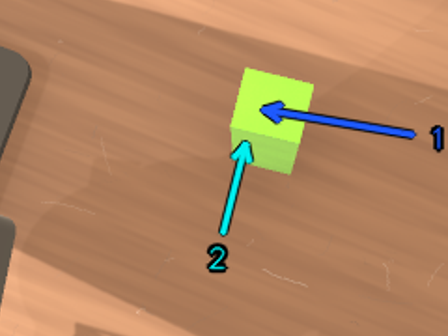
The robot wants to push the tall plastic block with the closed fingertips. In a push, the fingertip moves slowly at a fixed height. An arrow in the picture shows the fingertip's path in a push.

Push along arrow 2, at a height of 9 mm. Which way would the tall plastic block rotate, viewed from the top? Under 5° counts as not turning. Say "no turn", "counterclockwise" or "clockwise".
clockwise
